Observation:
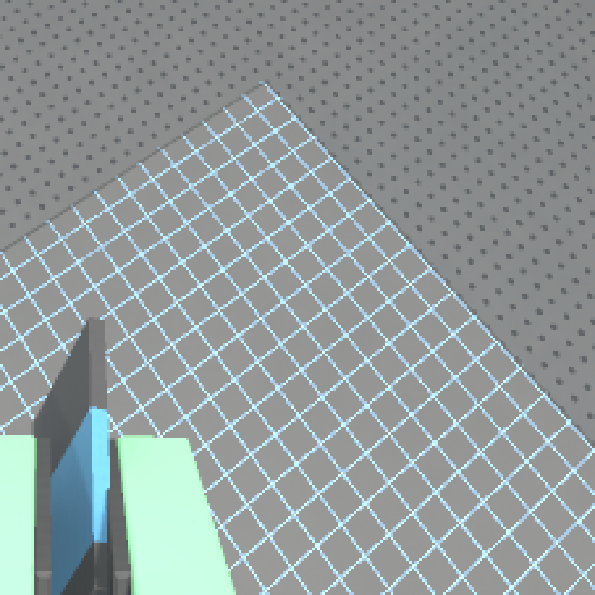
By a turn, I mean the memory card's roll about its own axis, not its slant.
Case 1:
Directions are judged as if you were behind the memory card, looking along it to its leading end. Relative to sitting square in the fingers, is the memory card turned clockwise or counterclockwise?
Clockwise
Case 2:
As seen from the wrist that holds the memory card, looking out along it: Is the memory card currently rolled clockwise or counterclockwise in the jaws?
Clockwise
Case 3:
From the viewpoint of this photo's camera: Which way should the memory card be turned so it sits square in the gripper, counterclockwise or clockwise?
Counterclockwise
